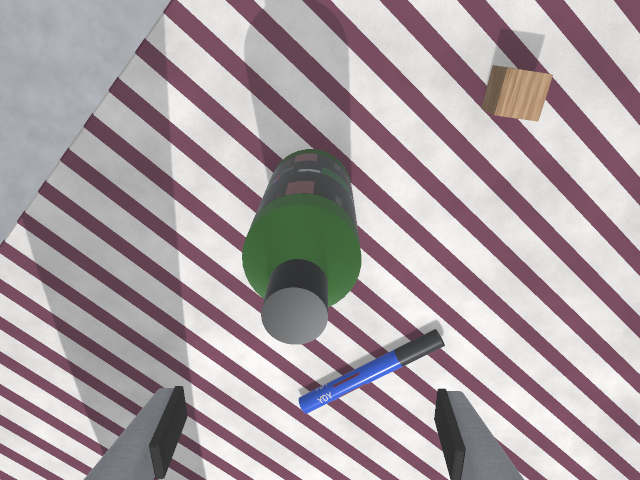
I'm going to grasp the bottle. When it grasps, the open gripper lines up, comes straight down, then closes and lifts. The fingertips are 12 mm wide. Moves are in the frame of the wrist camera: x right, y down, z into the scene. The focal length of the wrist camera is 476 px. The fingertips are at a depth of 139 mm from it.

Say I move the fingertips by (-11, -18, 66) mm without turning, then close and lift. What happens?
It's held firmly, and lifts cleanly.
